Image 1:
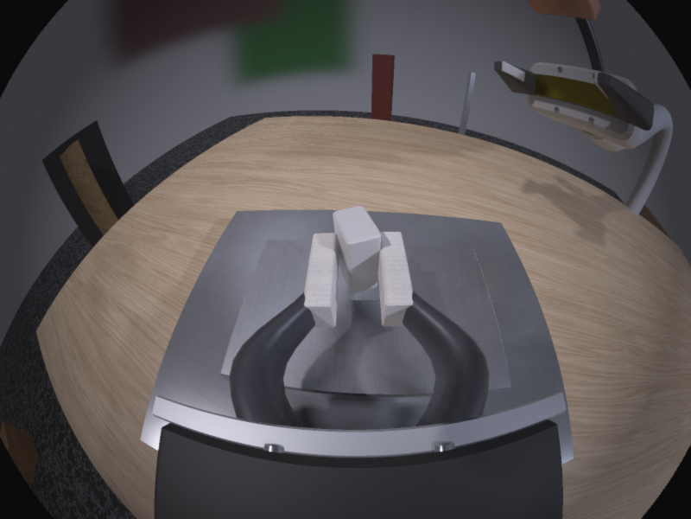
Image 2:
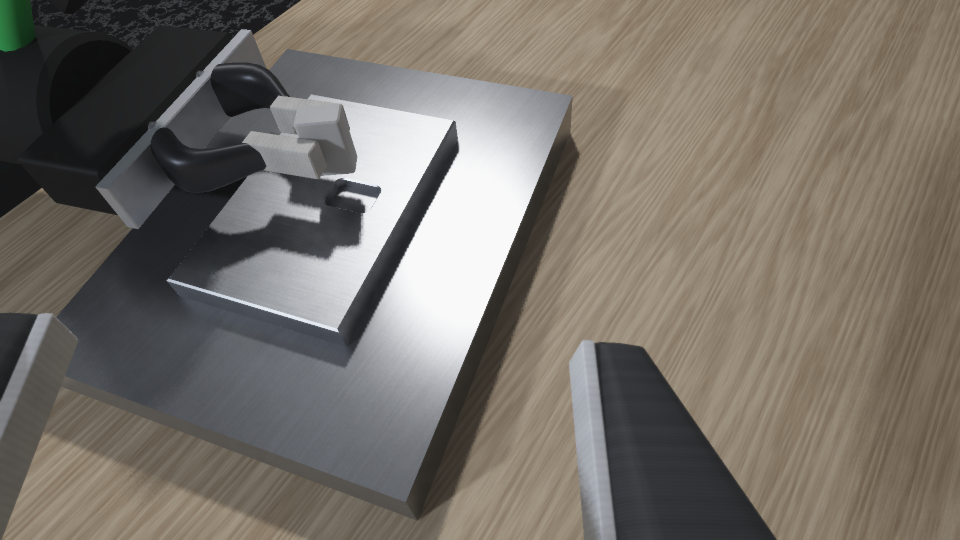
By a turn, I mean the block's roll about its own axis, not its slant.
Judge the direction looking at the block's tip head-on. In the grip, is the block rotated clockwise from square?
Yes

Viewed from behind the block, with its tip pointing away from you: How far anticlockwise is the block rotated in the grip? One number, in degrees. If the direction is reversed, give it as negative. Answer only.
19

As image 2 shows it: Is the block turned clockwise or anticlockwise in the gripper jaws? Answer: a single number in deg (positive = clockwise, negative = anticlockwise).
-19

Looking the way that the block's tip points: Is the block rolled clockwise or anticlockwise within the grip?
Anticlockwise
